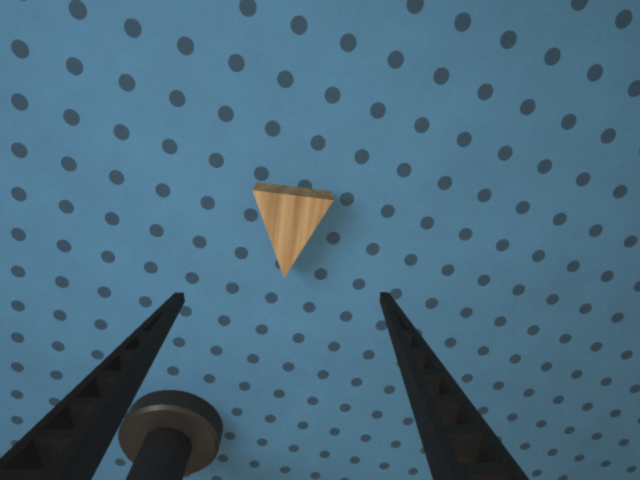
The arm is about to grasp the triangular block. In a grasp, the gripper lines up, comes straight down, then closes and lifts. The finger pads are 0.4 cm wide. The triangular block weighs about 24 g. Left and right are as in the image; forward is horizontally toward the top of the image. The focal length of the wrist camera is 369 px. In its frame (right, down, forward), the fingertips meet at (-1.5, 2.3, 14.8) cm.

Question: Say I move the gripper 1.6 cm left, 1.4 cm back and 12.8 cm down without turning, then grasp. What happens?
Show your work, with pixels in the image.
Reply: Open fingertips: (220, 222) and (326, 222)
Their height above the table: 0.5 cm
Way in: clear.
The fingers overlap it by 1.8 cm from their tips.
Width at the pads: 3.2 cm
Once gripped, the pads press on it about 25° from head-on.
Weight: about 24 g
Center of mass: (290, 218), 0.5 cm horizontally from the middle of where it's gripped
The pads can hold that.
Answer: It's held firmly, and lifts cleanly.

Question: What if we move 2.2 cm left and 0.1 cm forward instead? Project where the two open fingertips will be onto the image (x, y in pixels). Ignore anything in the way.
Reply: (128, 295) and (326, 295)

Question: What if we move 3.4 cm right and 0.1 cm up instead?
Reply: (269, 297) and (463, 297)

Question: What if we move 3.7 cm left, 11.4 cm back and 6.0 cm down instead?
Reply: (180, 399) and (298, 398)

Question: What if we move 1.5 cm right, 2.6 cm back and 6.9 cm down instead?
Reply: (252, 274) and (382, 274)

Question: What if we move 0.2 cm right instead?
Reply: (189, 296) and (384, 296)

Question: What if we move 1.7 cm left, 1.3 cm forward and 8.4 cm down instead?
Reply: (195, 204) and (327, 205)

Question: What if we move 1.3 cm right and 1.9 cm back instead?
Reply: (222, 335) and (408, 334)

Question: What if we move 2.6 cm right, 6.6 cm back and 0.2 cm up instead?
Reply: (258, 422) and (426, 420)
